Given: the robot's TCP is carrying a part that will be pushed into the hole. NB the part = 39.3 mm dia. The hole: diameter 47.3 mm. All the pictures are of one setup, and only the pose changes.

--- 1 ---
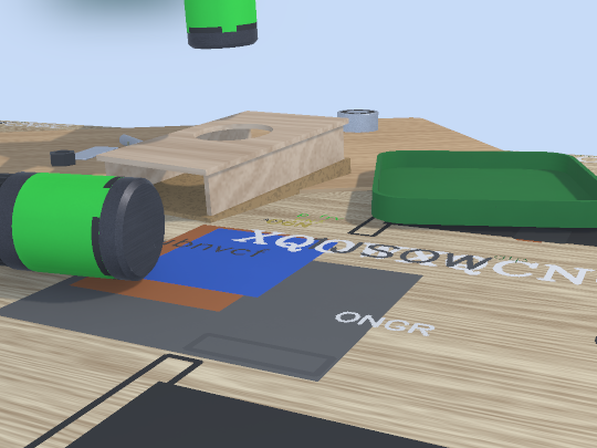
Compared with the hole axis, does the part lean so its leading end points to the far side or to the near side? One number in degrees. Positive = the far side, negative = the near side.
0
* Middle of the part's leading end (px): [223, 45]
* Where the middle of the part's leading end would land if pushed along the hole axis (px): [230, 133]

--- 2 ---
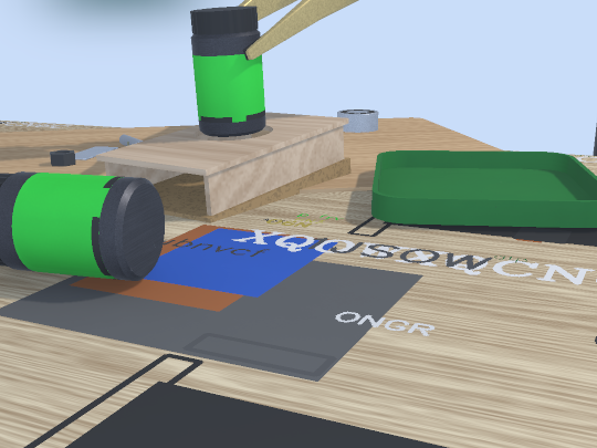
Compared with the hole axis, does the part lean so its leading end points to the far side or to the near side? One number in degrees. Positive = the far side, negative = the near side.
0
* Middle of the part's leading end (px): [233, 130]
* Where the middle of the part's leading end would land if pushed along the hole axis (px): [233, 131]

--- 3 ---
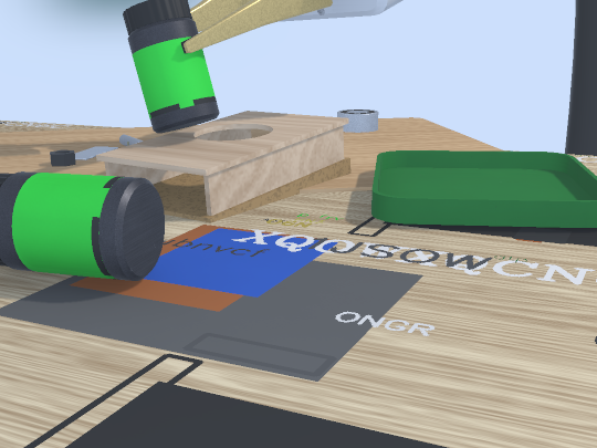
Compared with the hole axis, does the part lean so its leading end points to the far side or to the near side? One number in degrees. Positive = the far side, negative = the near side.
-14
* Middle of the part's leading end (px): [187, 125]
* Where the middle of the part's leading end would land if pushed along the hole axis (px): [188, 138]

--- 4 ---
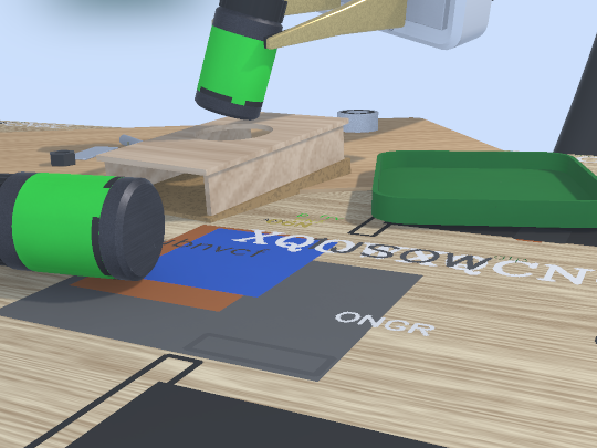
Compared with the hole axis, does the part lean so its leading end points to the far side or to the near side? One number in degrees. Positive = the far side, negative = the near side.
0
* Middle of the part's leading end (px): [226, 111]
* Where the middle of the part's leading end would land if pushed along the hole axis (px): [227, 130]
